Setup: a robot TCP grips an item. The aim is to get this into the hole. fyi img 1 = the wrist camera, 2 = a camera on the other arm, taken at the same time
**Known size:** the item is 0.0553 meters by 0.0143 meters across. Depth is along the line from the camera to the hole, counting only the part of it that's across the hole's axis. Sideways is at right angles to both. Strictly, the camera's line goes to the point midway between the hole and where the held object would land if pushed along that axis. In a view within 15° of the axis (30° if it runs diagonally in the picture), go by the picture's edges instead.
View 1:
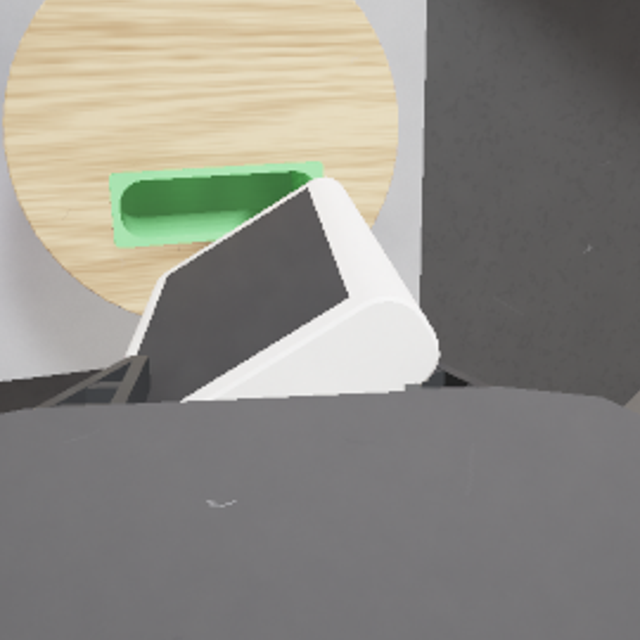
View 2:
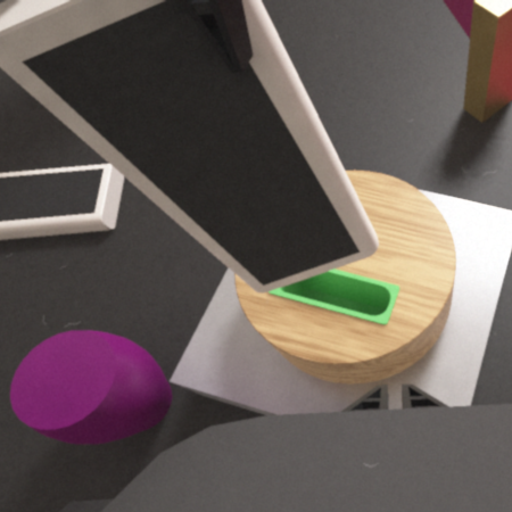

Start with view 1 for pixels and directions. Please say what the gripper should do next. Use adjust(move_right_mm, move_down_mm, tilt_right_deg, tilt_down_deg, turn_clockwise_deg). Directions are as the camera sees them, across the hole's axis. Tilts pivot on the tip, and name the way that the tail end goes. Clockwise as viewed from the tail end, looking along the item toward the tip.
adjust(-1.8, -5.3, 12, 0, 31)
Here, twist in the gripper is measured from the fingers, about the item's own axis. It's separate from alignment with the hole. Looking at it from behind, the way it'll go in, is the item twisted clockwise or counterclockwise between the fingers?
counterclockwise
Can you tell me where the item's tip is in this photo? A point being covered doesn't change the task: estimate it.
(253, 250)
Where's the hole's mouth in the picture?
(221, 204)
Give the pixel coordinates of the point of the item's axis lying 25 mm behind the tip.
(252, 278)
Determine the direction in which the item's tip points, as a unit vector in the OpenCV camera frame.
[-0.08, -0.27, 0.96]
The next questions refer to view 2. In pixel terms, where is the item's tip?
(314, 262)
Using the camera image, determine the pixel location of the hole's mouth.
(333, 288)
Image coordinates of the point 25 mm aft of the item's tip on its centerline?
(283, 221)
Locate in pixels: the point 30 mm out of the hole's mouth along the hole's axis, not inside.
(318, 256)
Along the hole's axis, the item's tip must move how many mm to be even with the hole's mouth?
35 mm
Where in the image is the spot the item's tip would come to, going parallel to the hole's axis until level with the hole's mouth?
(333, 299)
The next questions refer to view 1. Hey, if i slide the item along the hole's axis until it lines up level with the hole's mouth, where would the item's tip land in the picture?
(228, 221)
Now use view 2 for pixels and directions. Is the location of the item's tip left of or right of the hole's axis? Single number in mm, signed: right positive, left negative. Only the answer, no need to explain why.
-2
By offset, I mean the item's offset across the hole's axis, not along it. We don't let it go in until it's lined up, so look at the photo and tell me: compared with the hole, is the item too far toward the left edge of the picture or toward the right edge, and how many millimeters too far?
Toward the left edge, 2 mm
